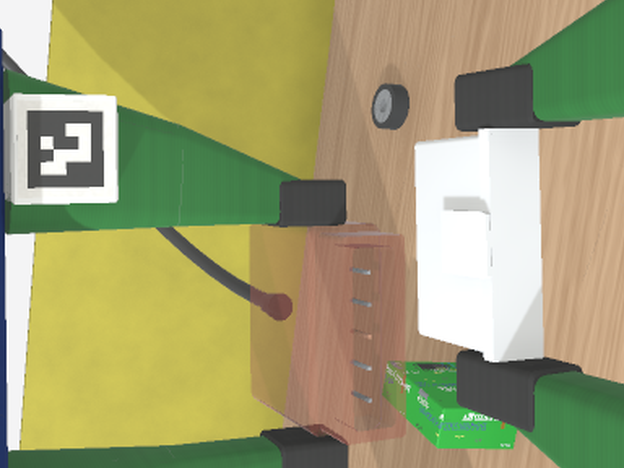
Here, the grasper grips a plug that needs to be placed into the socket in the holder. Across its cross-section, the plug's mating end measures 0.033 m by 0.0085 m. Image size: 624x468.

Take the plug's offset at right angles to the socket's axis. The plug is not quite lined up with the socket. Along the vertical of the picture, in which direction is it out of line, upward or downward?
Upward
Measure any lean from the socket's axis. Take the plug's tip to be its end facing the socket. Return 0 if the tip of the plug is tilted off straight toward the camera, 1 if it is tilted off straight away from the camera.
1
